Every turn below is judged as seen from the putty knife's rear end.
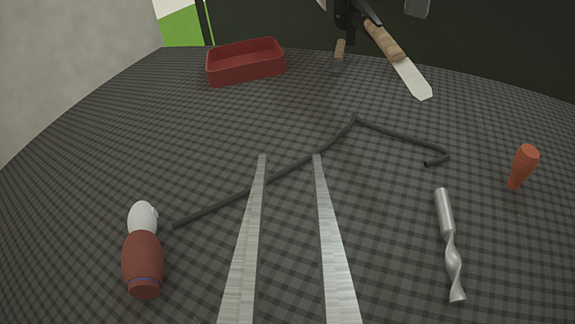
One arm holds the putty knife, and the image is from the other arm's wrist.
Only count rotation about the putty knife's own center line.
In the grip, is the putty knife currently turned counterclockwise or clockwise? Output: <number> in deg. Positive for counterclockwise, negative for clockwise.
-20
